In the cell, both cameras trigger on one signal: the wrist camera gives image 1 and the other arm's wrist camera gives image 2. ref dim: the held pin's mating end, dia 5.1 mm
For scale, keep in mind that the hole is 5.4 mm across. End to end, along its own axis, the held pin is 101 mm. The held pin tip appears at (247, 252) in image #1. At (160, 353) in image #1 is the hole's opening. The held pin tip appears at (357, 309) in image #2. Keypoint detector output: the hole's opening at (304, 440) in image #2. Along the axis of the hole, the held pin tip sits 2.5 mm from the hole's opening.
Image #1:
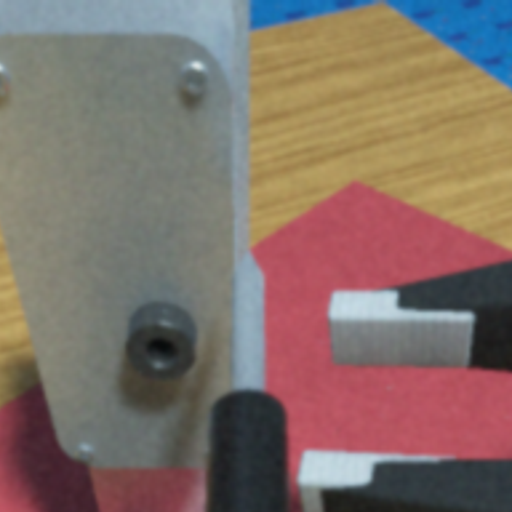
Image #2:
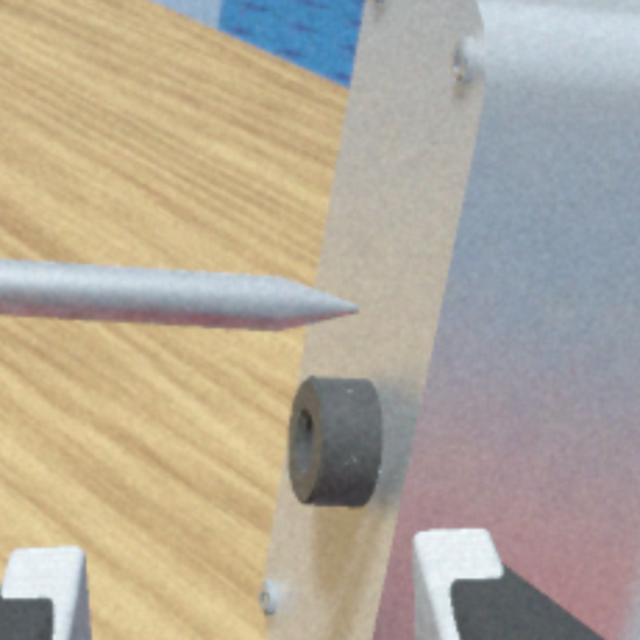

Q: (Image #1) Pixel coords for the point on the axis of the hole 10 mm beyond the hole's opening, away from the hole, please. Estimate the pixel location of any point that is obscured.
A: (157, 388)

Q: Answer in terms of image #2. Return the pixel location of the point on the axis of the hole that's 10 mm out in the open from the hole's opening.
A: (210, 435)

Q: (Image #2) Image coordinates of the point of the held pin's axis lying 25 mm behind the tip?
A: (90, 292)

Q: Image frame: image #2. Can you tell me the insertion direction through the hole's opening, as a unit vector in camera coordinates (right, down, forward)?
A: [0.98, 0.05, 0.19]

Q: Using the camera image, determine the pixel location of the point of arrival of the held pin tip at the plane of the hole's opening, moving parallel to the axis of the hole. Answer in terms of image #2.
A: (384, 310)

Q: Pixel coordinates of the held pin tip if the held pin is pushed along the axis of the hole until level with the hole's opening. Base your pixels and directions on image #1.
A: (247, 244)

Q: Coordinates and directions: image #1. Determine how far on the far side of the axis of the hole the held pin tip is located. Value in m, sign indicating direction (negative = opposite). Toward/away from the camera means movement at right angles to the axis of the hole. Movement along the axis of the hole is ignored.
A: -0.0233

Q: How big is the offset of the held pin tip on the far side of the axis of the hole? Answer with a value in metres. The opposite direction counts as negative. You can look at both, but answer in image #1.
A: -0.0233
